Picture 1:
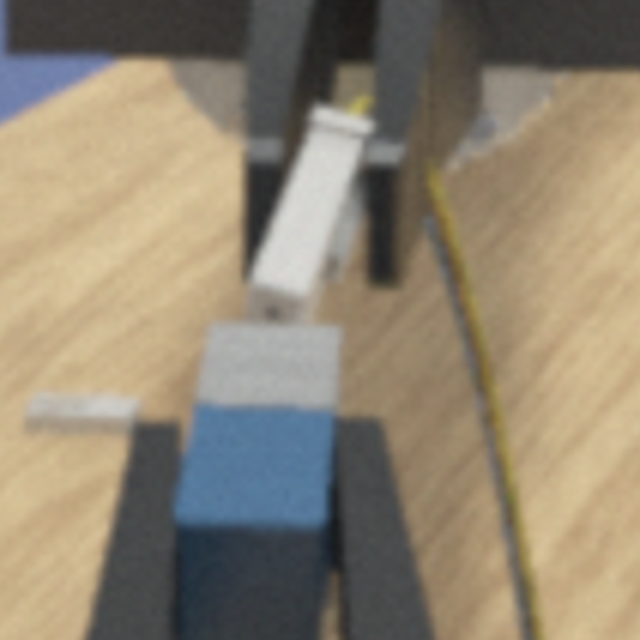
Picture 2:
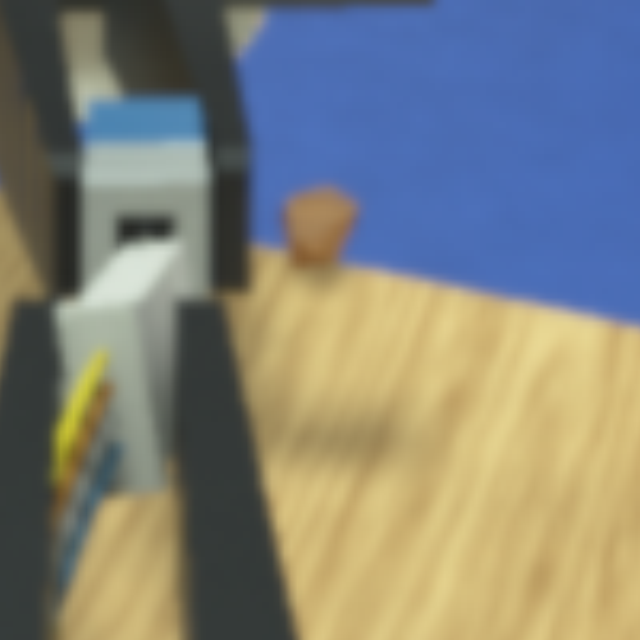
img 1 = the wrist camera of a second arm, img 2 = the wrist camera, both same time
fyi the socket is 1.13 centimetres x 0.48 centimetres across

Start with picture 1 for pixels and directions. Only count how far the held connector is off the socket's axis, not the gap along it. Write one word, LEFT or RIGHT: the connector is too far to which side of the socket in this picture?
LEFT

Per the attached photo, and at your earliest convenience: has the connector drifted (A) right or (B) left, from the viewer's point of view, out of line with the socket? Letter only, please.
B

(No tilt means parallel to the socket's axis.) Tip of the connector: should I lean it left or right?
Right.

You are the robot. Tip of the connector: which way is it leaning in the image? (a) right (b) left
b

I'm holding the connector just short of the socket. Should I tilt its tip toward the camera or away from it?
Toward the camera.

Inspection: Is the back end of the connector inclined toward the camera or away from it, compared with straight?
The back end is inclined 9° toward the camera.

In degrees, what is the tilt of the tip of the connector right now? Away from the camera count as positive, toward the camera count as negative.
+9°
